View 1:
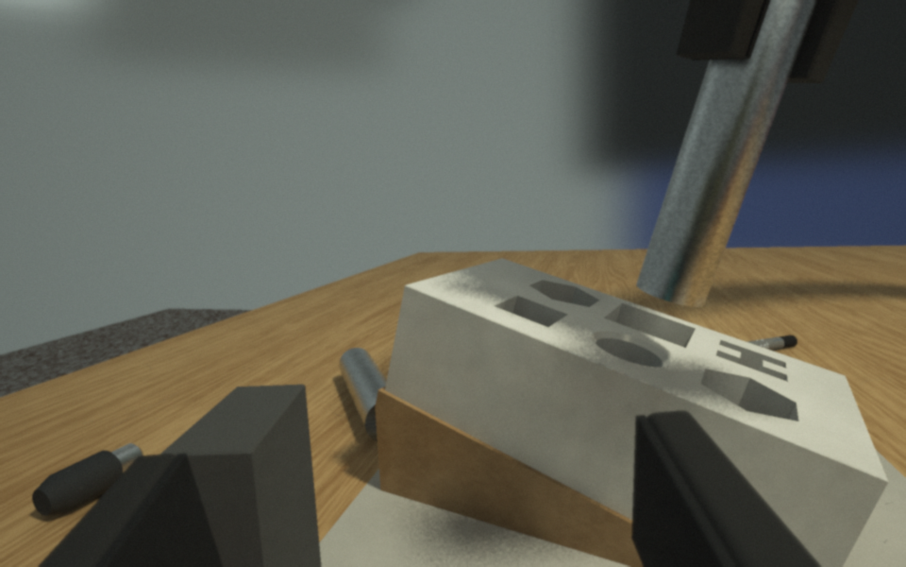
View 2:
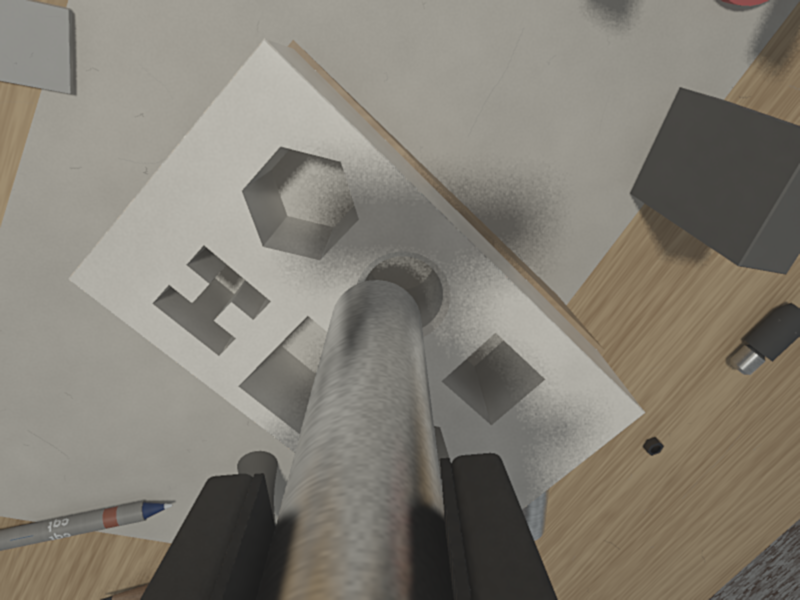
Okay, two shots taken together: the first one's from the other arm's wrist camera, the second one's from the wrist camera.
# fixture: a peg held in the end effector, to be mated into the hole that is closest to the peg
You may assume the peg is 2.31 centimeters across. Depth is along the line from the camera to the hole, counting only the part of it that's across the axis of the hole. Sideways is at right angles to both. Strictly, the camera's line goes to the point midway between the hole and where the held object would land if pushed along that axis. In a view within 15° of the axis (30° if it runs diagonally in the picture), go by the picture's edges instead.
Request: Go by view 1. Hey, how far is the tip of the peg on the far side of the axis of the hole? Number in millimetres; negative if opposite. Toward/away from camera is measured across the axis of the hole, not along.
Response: 3.3

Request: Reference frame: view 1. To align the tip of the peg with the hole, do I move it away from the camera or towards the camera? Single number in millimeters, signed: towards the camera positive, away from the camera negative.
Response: 3.3

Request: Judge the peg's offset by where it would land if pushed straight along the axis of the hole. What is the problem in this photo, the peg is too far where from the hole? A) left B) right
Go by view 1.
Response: B

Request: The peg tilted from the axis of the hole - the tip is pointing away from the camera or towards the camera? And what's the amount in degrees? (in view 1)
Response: 0°
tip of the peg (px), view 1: [669, 293]
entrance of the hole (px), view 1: [630, 348]
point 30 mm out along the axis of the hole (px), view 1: [656, 269]
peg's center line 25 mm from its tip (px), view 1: [693, 224]
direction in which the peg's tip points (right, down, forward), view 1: [-0.20, 0.93, 0.30]
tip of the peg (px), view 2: [376, 322]
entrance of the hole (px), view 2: [402, 297]
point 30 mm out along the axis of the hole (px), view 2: [404, 339]
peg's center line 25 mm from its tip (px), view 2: [373, 366]
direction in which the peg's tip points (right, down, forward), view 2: [-0.01, -0.35, 0.94]
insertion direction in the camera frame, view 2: [-0.01, -0.35, 0.94]
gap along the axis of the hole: 22.5 mm
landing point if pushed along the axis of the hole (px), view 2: [378, 293]
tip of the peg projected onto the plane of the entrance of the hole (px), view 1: [649, 351]

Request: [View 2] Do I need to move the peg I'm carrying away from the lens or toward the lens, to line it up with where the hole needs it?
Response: I need to move it away from the lens.
